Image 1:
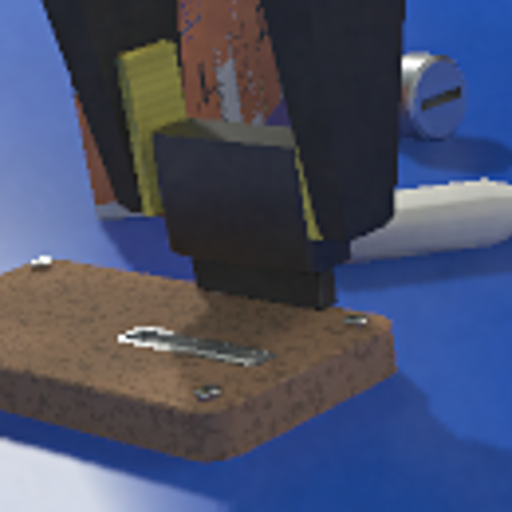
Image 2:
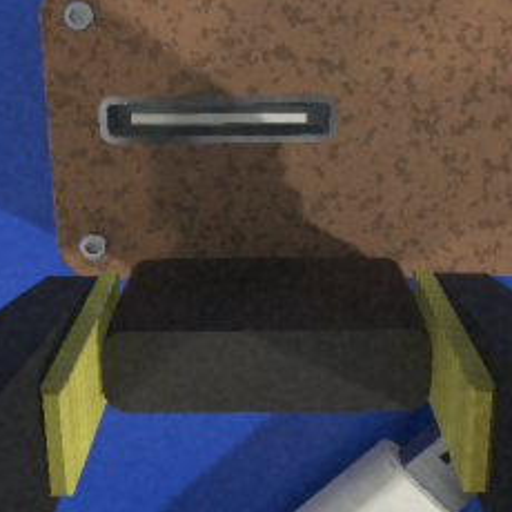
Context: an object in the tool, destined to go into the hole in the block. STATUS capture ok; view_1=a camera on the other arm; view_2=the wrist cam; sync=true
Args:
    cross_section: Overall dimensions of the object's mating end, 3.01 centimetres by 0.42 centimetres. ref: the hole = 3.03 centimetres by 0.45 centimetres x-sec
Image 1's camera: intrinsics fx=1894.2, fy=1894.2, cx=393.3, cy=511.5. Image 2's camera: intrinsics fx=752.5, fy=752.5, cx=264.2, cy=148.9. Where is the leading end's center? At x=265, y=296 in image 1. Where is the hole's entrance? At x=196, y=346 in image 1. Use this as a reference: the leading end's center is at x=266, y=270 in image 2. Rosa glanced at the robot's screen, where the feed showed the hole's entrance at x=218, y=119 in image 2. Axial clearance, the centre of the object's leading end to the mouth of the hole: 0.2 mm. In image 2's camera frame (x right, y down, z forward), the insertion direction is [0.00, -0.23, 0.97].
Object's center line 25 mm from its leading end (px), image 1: x=242, y=148
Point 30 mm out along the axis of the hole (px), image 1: x=162, y=159
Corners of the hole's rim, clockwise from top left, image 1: x=121, y=338, x=142, y=328, x=274, y=355, x=253, y=365
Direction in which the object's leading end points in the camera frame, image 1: [0.12, 0.90, 0.42]
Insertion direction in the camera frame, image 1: [0.12, 0.90, 0.42]
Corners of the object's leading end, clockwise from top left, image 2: x=160, y=257, x=371, y=255, x=371, y=283, x=161, y=285
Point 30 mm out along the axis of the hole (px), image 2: x=200, y=180
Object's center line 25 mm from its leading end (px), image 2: x=267, y=359
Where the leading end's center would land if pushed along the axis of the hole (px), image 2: x=266, y=270
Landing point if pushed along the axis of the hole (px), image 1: x=265, y=297

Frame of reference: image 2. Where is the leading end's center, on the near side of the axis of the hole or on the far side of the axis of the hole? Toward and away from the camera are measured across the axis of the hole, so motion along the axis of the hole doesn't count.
Far side
